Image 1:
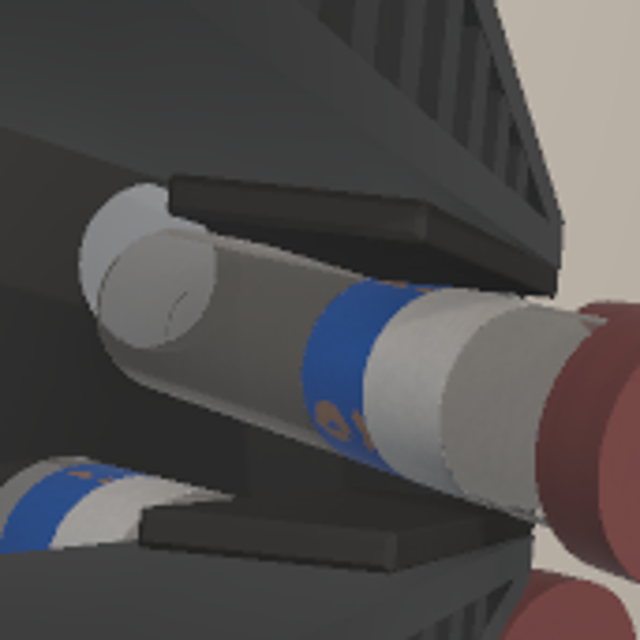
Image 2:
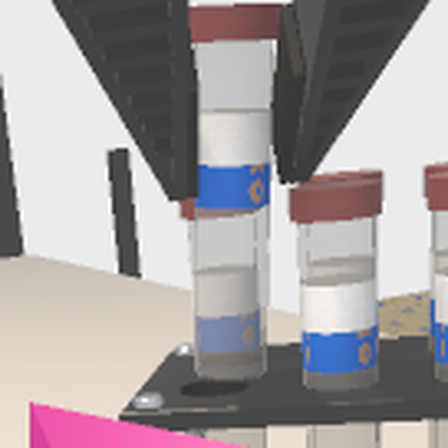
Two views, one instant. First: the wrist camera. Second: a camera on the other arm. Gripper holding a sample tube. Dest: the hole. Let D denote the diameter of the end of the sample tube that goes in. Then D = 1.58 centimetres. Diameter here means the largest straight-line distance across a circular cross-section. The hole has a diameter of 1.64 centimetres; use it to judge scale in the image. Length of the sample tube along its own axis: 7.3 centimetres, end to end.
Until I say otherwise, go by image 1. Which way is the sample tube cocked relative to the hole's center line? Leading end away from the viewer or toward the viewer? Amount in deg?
3.3° away
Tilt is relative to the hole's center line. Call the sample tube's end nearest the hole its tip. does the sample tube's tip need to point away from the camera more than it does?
no
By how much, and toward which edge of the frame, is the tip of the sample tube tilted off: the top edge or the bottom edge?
4.0° toward the top edge
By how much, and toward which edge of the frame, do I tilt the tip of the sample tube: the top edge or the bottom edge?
4.0° toward the bottom edge
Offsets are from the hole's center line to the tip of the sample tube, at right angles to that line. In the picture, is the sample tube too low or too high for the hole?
It's too low in the picture.
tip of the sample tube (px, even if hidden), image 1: (175, 309)
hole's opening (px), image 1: (163, 268)
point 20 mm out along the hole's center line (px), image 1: (285, 282)
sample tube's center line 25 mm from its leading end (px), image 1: (317, 349)
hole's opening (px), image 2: (214, 387)
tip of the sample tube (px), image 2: (230, 373)
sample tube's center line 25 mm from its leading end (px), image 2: (231, 258)
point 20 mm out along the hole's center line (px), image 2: (207, 297)
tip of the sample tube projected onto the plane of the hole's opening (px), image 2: (231, 385)
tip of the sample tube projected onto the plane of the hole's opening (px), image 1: (159, 307)
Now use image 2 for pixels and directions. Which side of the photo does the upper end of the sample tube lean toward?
The right.
